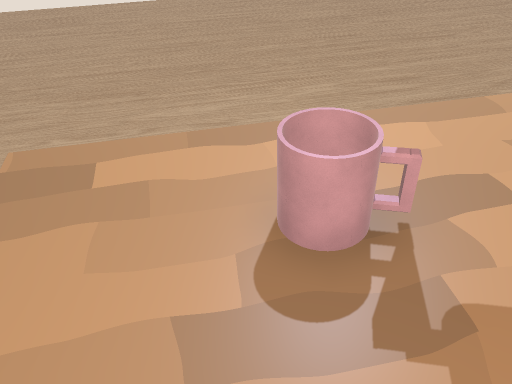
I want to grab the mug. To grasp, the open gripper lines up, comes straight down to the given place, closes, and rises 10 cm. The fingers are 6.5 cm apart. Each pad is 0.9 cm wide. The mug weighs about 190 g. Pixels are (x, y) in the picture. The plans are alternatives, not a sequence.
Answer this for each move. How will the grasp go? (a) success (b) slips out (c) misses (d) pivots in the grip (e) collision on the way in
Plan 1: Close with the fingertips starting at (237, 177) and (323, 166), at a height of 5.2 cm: a
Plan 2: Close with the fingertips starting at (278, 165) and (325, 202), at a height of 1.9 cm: a
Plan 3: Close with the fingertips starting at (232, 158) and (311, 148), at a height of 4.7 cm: e
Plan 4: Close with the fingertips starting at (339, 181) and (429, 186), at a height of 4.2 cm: a
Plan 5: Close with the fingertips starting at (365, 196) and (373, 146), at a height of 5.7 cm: a
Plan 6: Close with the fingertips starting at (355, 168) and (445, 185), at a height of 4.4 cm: a
